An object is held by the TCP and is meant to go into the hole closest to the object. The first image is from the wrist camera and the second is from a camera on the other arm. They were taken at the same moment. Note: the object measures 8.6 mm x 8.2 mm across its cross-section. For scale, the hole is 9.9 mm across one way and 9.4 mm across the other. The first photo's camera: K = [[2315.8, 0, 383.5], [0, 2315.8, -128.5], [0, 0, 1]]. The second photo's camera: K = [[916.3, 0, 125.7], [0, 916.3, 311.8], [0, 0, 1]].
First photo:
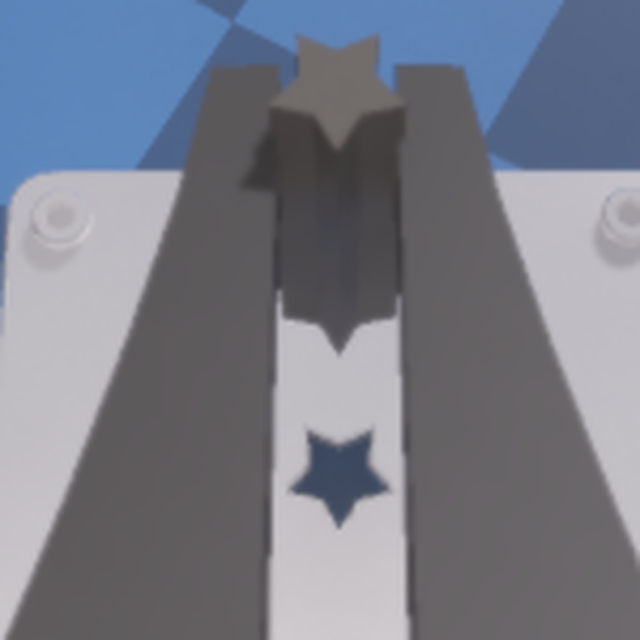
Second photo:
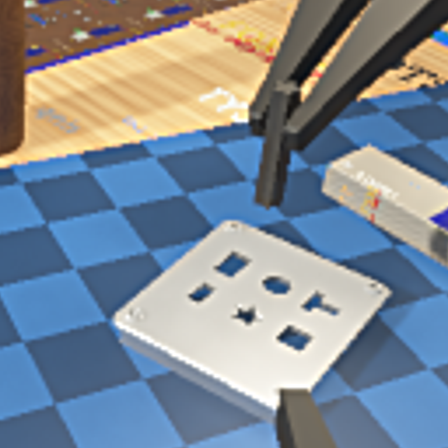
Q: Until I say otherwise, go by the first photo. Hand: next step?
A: It's lined up and straight, so slide it straight in.
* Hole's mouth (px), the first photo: [339, 473]
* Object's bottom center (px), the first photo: [339, 300]
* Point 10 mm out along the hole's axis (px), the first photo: [339, 440]
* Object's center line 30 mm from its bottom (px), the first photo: [337, 134]
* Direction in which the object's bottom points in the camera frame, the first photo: [-0.01, 0.52, 0.85]
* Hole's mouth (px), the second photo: [247, 314]
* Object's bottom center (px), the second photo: [266, 202]
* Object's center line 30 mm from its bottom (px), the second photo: [282, 111]
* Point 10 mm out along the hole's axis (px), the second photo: [251, 291]
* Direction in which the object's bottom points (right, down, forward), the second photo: [-0.04, 0.75, 0.66]
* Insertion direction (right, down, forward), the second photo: [-0.05, 0.75, 0.66]
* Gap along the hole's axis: 44.6 mm
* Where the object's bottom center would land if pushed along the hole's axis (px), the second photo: [247, 315]
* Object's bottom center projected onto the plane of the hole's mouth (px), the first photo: [339, 472]
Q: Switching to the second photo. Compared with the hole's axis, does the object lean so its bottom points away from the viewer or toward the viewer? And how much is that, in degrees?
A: 0°
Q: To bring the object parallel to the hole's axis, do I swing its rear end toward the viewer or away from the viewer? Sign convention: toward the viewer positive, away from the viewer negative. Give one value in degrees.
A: 0
